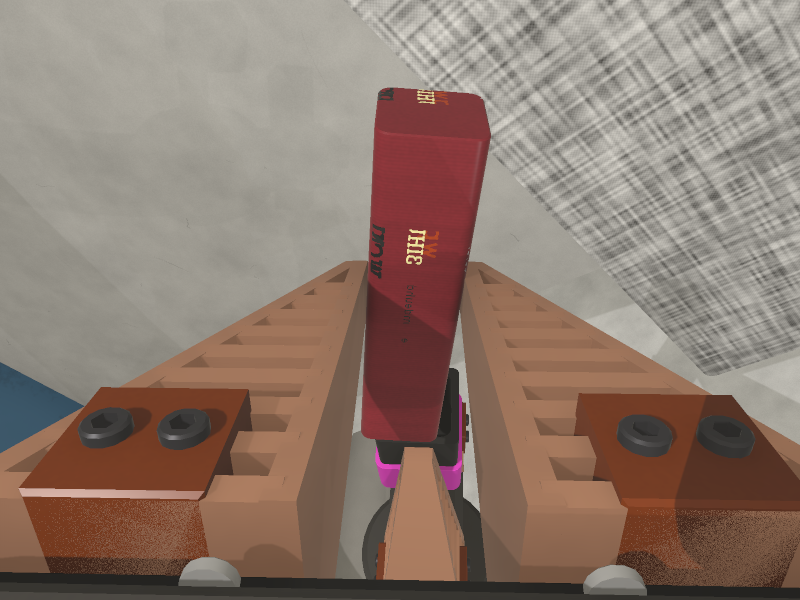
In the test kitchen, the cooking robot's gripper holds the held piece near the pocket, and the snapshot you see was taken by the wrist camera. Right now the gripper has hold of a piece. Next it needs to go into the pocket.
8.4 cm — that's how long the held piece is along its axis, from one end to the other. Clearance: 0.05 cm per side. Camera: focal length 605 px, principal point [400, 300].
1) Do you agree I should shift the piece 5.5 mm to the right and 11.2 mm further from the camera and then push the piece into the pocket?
Not yet. Swing the piece's back end 8° to the left and 14° nearer to the camera, pivoting on its tip. Twist it 2° clockwise, as seen from its back end. Then make that move, and push it straight in.

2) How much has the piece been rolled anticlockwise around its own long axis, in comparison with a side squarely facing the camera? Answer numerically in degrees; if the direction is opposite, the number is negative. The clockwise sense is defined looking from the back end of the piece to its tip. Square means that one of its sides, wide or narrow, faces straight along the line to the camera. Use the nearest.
4

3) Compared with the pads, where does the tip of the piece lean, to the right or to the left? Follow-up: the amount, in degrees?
4° left
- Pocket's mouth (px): [417, 403]
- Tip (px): [399, 410]
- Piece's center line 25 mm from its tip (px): [406, 345]
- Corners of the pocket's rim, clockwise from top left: [386, 372], [452, 374], [451, 437], [381, 434]
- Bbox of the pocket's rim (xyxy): [381, 372, 452, 437]
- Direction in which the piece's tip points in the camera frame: [-0.07, 0.75, 0.65]
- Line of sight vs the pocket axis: 25°
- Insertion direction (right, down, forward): [0.06, 0.56, 0.82]
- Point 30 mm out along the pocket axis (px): [414, 356]
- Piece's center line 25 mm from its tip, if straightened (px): [393, 366]
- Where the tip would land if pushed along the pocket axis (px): [403, 440]
